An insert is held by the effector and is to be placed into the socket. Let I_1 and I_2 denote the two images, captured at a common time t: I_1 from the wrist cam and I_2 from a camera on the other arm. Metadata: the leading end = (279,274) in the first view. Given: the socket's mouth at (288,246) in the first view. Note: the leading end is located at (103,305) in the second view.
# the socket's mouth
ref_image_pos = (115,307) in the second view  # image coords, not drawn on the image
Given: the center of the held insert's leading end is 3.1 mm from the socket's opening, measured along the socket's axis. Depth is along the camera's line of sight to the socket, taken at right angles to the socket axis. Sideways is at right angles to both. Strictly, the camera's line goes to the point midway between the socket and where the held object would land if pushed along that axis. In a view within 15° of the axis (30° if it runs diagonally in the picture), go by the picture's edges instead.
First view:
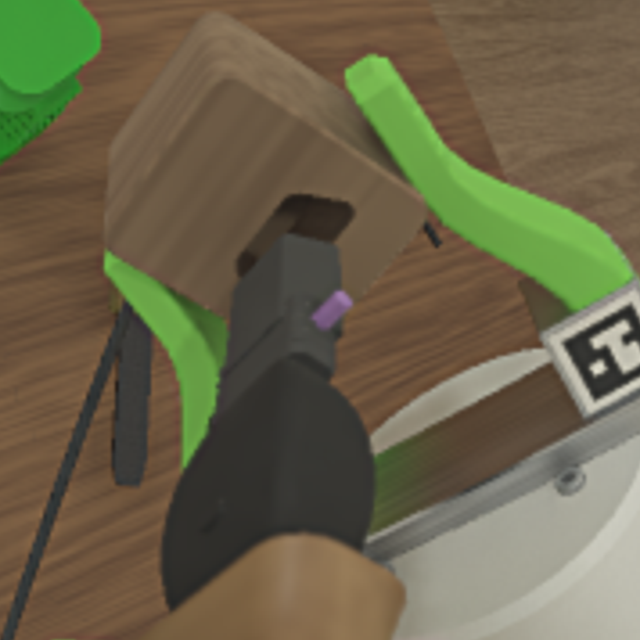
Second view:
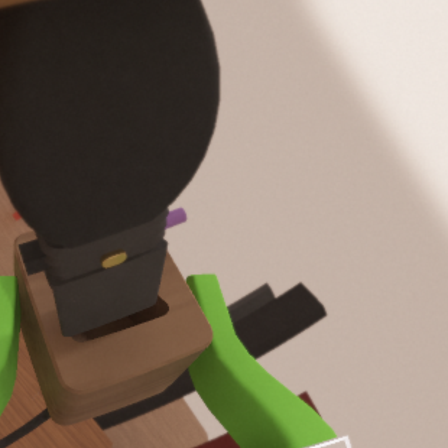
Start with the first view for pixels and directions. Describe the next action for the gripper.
Tilt the insert's back end 8° right and 3° towards the camera, pivoting on its leading end. Move the insert 2 mm right and 2 mm towards the camera. Then push it straight in.
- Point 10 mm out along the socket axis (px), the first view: (297,283)
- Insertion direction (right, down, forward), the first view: [0.05, -0.58, 0.81]
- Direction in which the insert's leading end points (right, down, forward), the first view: [0.17, -0.65, 0.74]
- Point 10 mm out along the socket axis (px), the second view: (126,280)
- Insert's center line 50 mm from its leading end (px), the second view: (96,46)
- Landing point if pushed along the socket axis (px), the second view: (101,313)
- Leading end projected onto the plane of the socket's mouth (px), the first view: (276,263)
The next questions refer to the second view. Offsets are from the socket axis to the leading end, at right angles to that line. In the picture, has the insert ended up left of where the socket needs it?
Yes
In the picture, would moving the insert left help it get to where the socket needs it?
No
